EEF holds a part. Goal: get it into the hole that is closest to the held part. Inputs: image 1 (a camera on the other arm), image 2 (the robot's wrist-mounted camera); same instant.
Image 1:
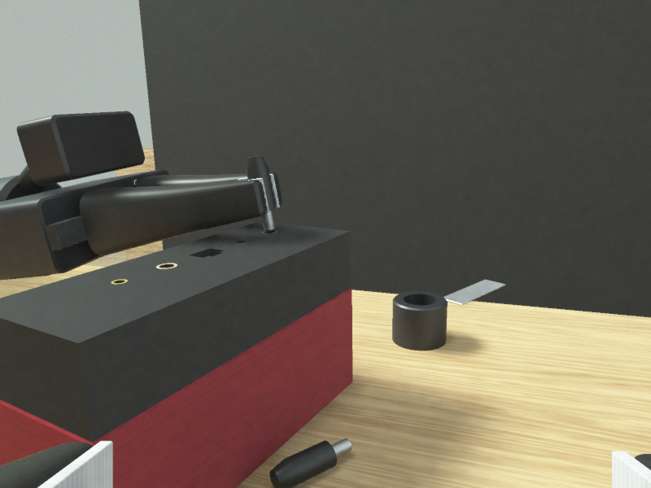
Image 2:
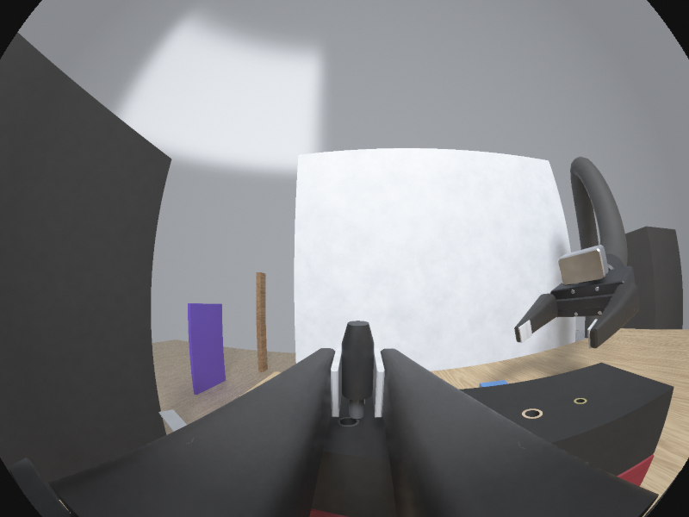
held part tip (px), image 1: [269, 230]
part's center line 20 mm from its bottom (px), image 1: [262, 191]
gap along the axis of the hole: 1.5 mm
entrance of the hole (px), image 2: [348, 421]
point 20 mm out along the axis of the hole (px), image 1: [267, 193]
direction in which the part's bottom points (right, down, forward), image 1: [0.17, 0.96, 0.22]
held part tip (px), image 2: [356, 416]

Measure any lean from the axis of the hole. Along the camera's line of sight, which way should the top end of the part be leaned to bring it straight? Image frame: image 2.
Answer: Away from the camera

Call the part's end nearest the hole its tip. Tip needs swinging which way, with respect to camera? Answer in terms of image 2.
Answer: Toward the camera.
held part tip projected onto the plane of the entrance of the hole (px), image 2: [356, 419]
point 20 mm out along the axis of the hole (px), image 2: [347, 373]
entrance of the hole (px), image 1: [269, 232]

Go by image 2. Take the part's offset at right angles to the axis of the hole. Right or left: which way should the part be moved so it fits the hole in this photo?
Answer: left

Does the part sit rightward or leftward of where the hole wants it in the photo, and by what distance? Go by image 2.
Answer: Rightward, 3.1 mm

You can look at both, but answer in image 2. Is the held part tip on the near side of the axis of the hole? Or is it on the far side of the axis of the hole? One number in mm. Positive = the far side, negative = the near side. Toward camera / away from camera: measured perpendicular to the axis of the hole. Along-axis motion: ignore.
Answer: 1.4
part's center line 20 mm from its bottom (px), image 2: [357, 370]
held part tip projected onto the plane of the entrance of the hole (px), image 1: [270, 233]

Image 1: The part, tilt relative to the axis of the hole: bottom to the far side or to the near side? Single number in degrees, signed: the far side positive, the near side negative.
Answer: -2

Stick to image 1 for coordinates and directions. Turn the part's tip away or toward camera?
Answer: away

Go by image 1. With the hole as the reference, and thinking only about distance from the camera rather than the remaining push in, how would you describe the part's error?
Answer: Closer to the camera than the target

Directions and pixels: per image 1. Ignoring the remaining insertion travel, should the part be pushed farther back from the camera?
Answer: Yes.
